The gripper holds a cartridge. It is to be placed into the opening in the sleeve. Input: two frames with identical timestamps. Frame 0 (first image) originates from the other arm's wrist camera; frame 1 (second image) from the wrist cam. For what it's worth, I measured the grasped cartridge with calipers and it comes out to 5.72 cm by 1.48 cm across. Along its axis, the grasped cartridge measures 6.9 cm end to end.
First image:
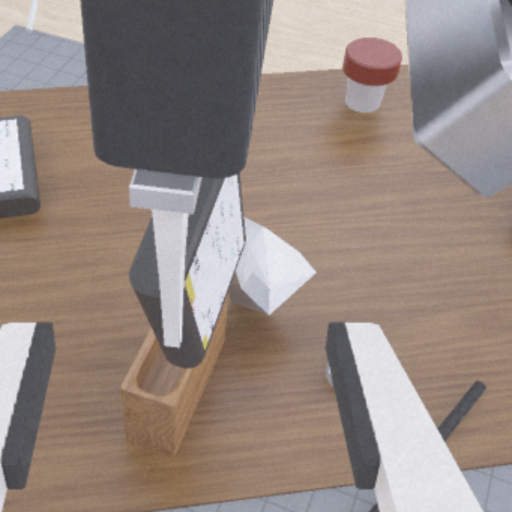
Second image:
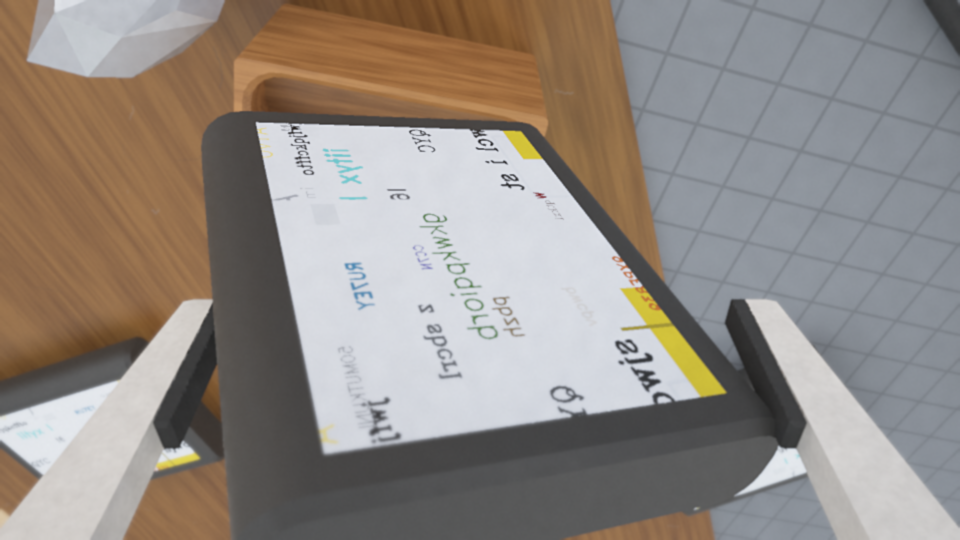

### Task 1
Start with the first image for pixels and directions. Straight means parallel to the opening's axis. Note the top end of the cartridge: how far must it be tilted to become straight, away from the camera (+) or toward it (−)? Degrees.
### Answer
19°
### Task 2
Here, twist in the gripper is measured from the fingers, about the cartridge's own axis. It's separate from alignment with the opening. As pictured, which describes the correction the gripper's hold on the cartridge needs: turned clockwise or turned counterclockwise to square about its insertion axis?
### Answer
It needs to be turned counterclockwise.
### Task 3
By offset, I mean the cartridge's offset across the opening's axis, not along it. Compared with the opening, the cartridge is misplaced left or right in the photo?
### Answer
Right
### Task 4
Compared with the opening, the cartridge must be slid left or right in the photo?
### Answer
Left
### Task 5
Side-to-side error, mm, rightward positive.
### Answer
9.9 mm
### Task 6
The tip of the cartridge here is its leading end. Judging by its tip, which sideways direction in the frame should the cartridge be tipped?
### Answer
Left
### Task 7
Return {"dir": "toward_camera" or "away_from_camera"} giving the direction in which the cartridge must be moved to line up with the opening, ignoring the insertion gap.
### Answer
{"dir": "away_from_camera"}
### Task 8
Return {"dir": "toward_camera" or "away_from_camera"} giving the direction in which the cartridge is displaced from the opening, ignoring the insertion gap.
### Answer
{"dir": "toward_camera"}
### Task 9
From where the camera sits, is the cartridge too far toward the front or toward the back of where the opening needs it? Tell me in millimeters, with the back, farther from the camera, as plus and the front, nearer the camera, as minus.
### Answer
-4.5 mm
